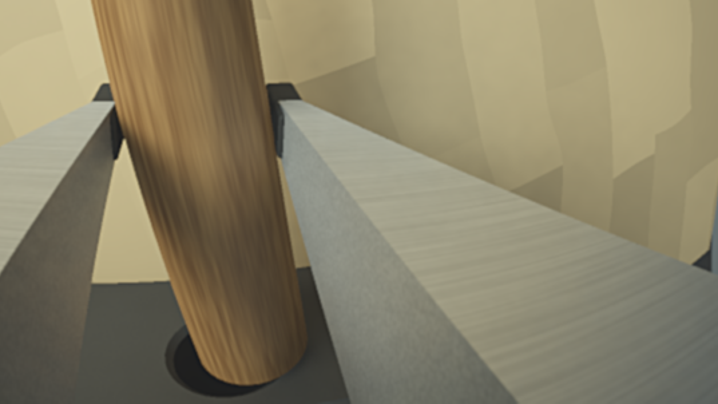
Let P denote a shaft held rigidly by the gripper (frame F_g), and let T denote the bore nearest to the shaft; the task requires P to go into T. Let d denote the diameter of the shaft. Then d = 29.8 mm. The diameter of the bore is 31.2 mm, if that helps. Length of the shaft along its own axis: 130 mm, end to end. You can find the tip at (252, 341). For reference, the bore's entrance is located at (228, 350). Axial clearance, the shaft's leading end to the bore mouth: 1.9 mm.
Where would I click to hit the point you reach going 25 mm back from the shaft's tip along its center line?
(234, 278)

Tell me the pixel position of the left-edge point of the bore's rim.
(171, 356)

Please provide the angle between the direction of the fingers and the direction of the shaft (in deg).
89

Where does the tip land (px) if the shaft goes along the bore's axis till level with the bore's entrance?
(253, 346)

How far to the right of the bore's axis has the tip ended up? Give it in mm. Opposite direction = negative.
6.8

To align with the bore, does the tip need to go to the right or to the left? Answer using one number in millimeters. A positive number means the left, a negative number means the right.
6.8

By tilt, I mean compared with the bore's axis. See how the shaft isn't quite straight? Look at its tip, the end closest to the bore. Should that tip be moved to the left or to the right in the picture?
Left

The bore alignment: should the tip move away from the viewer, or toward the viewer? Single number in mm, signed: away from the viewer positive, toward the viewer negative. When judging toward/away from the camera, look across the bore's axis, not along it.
-0.2

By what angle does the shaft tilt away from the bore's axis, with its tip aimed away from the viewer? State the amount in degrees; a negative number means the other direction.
5

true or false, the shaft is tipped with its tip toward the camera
false

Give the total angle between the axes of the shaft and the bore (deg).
7
